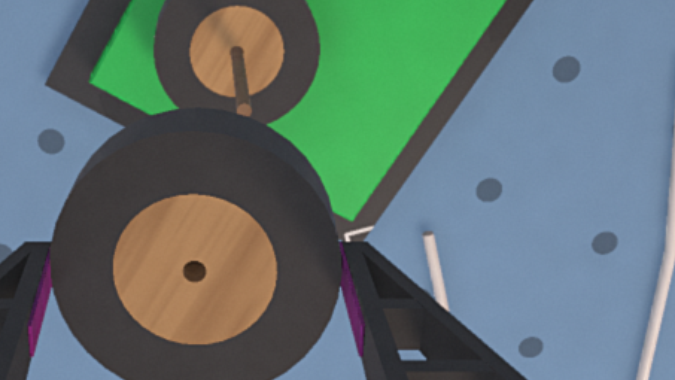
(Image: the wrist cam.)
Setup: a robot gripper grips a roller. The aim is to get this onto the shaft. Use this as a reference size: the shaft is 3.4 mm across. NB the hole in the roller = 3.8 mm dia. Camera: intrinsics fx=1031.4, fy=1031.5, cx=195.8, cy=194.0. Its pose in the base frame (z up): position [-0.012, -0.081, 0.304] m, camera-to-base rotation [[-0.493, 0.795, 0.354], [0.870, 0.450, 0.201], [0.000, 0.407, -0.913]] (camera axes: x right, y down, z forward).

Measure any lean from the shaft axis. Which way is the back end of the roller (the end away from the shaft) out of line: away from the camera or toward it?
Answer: Toward it

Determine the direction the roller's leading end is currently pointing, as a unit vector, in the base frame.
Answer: [0.03, 0.08, -1.00]

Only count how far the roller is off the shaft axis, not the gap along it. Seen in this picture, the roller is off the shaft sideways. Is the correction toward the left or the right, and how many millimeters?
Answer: Toward the right, 10.5 mm

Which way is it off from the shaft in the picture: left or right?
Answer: Left

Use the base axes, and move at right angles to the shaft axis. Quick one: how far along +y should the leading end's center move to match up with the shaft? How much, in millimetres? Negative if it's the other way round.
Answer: 10.2

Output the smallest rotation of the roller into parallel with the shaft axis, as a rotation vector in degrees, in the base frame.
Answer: [-5, 2, 0]

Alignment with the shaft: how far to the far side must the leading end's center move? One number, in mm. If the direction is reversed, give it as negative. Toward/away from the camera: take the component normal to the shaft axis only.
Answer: 2.7

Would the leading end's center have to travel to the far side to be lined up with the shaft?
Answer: yes

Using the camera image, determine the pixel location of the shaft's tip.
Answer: [244, 110]

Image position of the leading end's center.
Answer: [199, 237]

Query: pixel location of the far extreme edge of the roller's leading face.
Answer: [208, 356]

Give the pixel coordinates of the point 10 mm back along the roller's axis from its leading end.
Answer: [196, 260]

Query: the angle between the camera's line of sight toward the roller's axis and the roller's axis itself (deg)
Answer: 23

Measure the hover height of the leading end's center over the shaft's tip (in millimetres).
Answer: 70.1

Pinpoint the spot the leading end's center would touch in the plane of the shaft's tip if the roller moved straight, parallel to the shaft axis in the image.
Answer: [198, 103]
